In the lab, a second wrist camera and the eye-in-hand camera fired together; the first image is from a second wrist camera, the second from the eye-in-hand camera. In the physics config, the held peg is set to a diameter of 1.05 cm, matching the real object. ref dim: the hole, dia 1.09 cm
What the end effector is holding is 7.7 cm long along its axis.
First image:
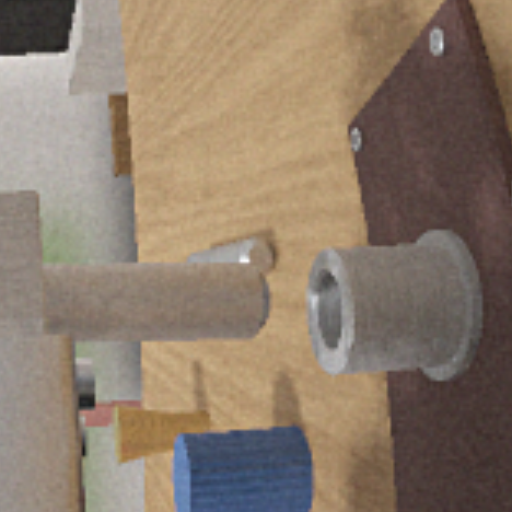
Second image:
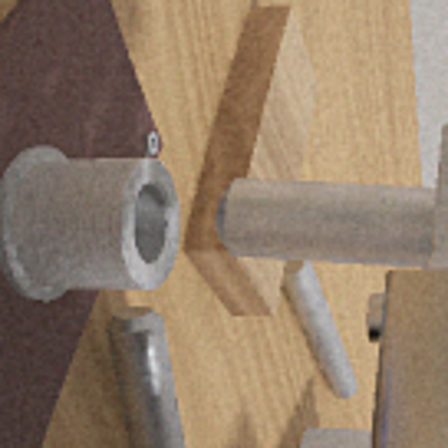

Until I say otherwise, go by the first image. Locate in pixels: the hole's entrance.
(326, 311)
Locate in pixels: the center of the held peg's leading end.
(261, 300)
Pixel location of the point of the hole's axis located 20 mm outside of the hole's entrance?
(191, 319)
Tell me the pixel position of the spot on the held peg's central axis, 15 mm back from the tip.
(158, 302)
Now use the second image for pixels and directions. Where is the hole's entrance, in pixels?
(153, 223)
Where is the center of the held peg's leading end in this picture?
(223, 216)
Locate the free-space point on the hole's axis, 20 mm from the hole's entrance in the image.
(290, 223)
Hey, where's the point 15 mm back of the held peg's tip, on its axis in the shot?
(332, 222)
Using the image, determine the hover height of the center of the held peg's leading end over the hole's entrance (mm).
9.8
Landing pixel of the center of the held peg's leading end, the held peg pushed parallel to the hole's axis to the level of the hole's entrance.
(159, 216)
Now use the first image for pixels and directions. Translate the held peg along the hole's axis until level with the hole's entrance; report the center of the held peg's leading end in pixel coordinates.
(326, 297)
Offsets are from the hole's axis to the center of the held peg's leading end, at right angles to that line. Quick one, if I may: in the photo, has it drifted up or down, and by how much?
Up, 2.0 mm
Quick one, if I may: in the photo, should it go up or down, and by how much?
Down, 2.0 mm
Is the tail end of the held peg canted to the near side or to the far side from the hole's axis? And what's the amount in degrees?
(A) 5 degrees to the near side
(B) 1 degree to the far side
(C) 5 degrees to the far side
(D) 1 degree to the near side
A
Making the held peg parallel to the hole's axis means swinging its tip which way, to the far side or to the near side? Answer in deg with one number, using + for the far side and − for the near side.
-5
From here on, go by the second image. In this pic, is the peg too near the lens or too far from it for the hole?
Too far
